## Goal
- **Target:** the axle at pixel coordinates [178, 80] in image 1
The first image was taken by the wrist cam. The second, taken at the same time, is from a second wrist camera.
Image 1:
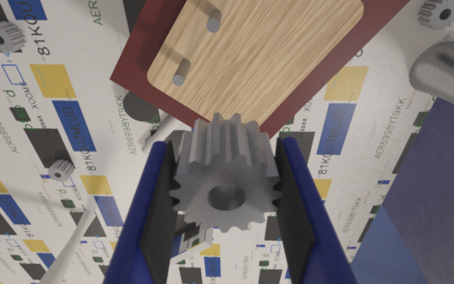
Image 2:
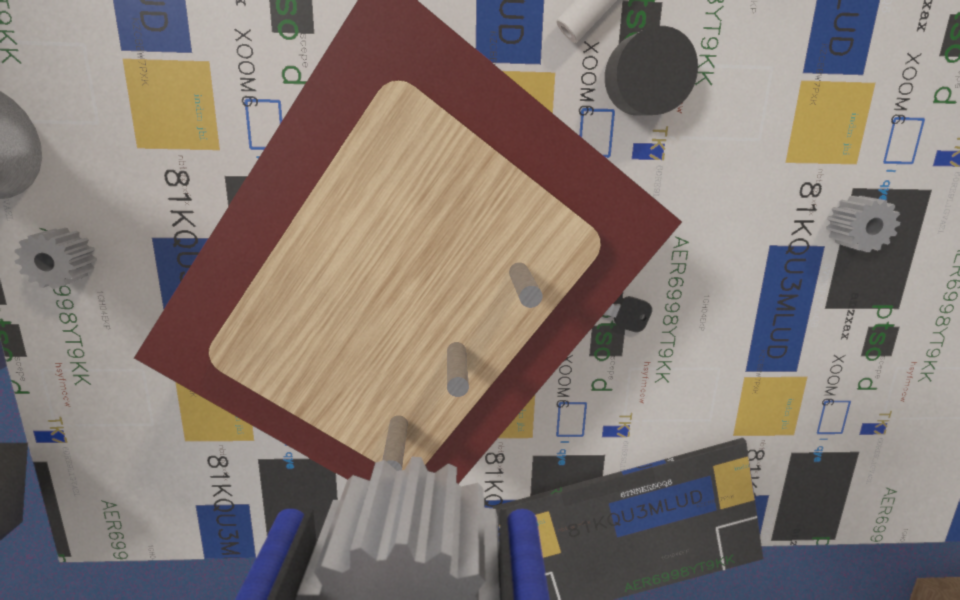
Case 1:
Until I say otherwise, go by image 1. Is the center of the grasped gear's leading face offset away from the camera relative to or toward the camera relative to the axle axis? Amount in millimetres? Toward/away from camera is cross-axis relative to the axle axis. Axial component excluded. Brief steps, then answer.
Image 1: leading end at [225, 152], axle at [178, 80]
Image 2: leading end at [413, 529], axle at [530, 296]
Let g be the gap along the axis, d the offset away from image 1's camera, and s the offset to the right in image 1
s ≈ 24.4 mm
In image 1 it looks 12.1 mm out along the axis: 0.42 g + 0.89 d - 0.17 s = 12.1
In image 2 it looks 24.5 mm out along the axis: 0.34 g - 0.66 d - 0.68 s = 24.5
Solving: g = 81.6 mm, d = -20.2 mm
Final answer: Toward, 20.2 mm
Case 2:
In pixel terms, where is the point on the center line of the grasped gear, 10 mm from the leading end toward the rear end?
[225, 176]
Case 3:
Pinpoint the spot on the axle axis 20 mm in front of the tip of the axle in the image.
[171, 95]
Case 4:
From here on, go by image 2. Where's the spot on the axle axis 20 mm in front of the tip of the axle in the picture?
[542, 320]
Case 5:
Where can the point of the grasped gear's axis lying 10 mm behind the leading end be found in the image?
[405, 582]
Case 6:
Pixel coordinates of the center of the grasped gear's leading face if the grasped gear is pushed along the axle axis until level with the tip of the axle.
[429, 334]
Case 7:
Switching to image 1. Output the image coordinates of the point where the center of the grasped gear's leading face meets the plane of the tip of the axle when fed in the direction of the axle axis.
[229, 60]
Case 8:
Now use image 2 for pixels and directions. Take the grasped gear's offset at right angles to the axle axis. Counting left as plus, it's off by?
31.4 mm
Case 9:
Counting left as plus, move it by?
-31.4 mm
